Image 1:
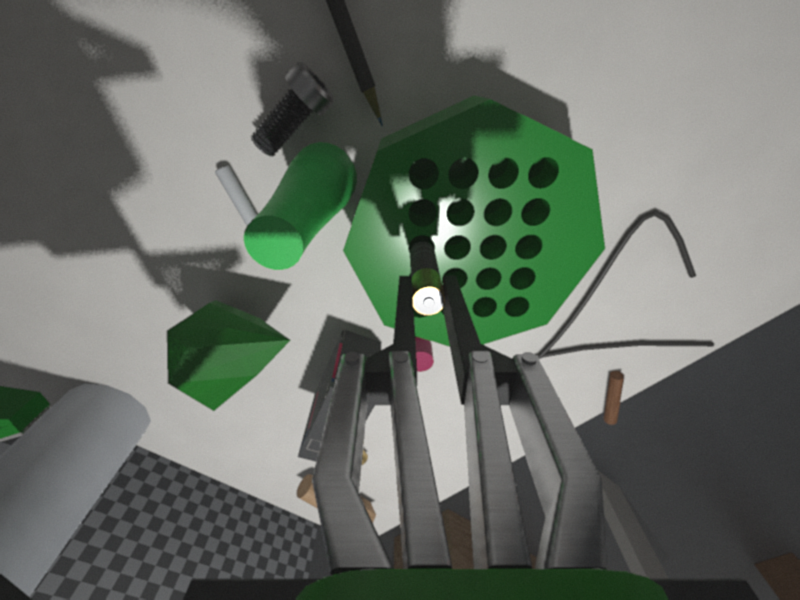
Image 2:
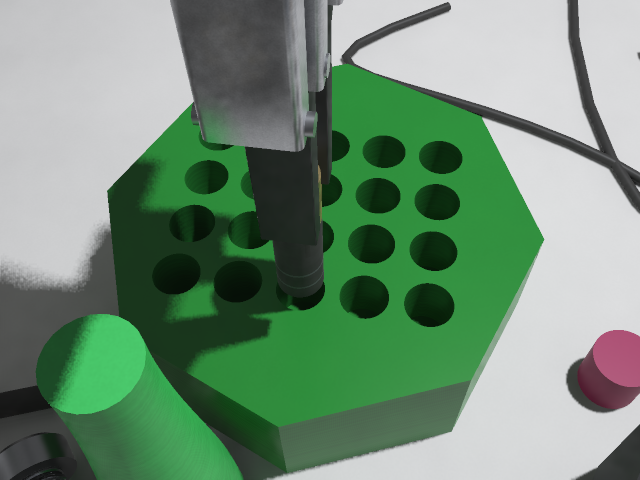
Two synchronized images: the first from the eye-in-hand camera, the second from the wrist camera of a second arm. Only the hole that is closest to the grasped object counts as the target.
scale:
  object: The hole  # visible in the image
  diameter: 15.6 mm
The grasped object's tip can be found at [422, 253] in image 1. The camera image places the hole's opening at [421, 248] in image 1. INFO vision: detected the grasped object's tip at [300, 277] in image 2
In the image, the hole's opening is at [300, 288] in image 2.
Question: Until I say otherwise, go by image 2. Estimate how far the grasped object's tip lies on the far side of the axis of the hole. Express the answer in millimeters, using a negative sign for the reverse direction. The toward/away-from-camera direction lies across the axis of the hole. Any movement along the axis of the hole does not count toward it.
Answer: -0.1
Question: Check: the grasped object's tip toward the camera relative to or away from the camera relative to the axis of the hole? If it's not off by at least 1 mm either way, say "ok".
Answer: ok
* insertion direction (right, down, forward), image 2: [0.02, 0.56, 0.82]
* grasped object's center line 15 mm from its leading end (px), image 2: [298, 250]
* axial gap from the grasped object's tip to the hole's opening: 6.7 mm
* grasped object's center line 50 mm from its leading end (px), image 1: [428, 301]
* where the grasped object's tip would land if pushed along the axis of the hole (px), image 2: [301, 289]
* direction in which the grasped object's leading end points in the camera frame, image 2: [0.02, 0.57, 0.82]
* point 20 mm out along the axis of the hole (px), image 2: [297, 254]
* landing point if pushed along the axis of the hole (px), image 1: [421, 248]
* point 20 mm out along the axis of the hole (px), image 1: [423, 263]
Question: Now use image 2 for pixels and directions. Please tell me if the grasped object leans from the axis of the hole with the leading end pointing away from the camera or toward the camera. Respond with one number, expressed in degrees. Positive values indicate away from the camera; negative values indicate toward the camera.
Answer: 0
